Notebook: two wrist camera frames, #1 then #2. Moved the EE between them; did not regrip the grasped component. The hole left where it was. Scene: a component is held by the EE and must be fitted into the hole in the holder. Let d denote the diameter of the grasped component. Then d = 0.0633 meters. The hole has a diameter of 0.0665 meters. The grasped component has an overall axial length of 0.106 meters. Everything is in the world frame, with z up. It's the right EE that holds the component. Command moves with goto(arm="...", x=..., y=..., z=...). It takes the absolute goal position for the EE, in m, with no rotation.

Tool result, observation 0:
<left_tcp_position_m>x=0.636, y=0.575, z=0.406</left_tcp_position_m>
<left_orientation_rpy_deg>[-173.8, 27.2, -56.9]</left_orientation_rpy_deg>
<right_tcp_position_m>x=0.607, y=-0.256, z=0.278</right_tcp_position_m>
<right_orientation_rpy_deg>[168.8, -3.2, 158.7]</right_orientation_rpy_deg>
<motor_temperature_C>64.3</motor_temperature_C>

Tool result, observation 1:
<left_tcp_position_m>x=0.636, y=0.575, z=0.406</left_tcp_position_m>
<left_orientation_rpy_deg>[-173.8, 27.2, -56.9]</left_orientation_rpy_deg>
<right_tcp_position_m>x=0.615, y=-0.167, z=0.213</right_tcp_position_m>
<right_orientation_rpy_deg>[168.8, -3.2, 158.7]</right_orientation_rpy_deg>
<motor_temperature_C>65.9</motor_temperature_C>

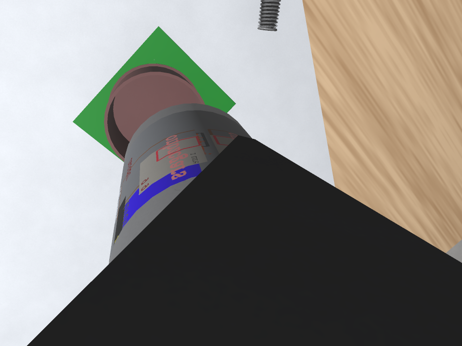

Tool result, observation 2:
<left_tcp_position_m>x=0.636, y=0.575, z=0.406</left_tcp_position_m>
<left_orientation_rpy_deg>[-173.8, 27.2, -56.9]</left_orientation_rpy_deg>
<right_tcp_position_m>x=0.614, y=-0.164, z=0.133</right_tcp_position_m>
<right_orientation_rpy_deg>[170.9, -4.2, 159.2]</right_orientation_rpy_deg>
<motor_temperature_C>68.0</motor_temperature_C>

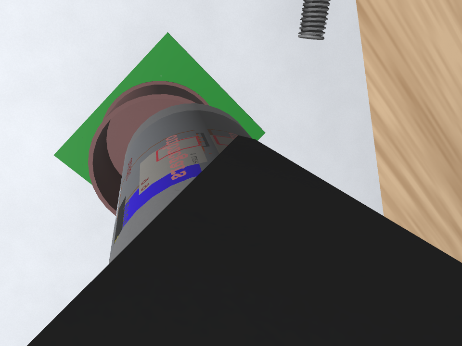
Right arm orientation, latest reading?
[170.9, -4.2, 159.2]
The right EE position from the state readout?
x=0.614, y=-0.164, z=0.133
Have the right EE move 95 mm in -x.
goto(arm="right", x=0.519, y=-0.164, z=0.133)
